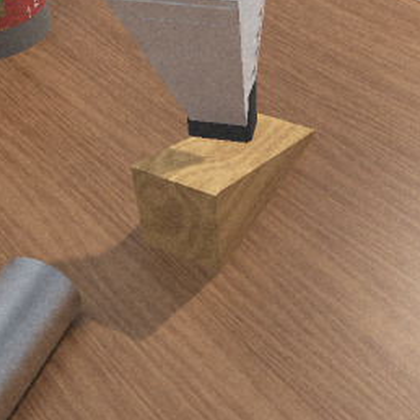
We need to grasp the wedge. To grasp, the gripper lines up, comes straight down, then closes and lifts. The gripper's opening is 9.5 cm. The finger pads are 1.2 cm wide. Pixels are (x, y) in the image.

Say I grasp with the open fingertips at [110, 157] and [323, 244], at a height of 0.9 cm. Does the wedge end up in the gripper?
Yes
